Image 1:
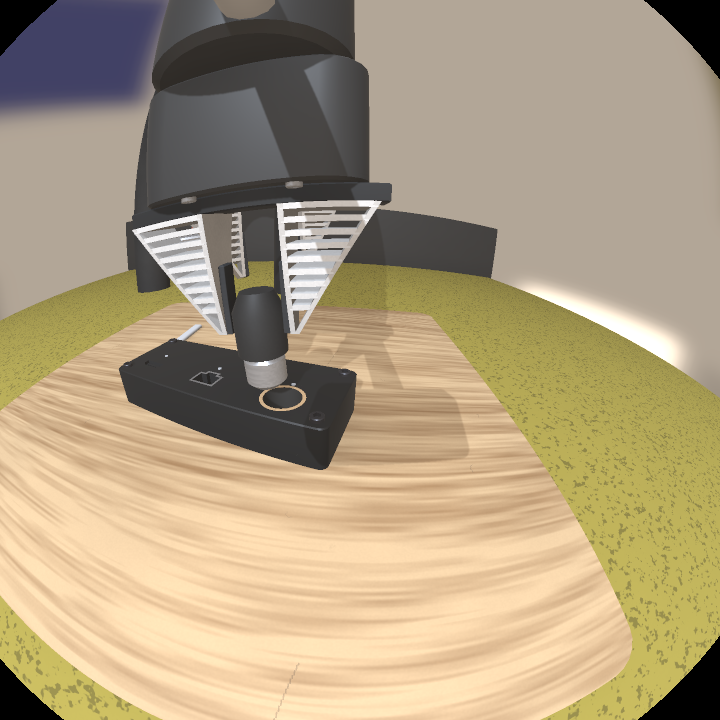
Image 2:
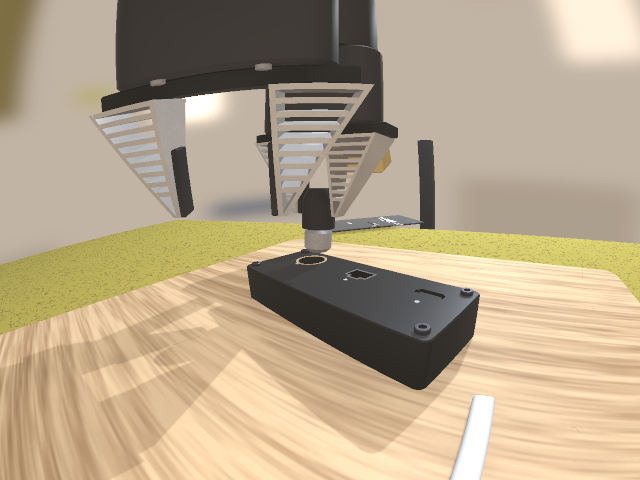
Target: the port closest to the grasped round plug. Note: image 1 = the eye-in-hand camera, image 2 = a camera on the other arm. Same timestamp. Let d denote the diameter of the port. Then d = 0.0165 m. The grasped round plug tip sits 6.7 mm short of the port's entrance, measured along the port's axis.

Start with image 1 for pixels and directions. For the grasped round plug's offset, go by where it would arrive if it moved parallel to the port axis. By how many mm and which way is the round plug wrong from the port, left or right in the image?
5.4 mm left

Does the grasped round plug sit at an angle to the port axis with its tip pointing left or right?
Right

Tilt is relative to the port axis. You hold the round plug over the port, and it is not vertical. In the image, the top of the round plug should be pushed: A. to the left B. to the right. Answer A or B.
B

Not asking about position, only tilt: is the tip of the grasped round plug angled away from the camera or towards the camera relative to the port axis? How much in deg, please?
Away, 2°

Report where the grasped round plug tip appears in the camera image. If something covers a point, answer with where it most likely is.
(268, 382)

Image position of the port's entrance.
(282, 397)

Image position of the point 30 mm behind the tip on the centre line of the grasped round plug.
(258, 309)

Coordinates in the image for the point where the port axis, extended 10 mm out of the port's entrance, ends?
(281, 375)

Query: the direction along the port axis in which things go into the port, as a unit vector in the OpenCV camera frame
[-0.06, 0.91, 0.41]

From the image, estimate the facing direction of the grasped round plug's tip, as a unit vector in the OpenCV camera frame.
[0.00, 0.89, 0.45]

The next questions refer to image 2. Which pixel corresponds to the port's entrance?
(311, 260)

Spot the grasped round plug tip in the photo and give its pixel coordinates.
(318, 250)

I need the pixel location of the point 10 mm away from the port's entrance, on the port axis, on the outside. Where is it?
(310, 244)

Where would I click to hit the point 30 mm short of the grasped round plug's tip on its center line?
(318, 200)

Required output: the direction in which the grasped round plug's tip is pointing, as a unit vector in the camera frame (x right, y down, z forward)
[-0.01, 0.98, 0.22]

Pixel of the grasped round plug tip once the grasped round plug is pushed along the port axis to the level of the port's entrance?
(318, 261)

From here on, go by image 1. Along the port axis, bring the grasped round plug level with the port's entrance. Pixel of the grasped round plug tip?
(269, 396)

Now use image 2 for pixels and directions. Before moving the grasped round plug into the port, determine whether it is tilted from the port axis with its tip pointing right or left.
Left

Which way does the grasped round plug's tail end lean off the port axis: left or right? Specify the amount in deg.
Right, 4°
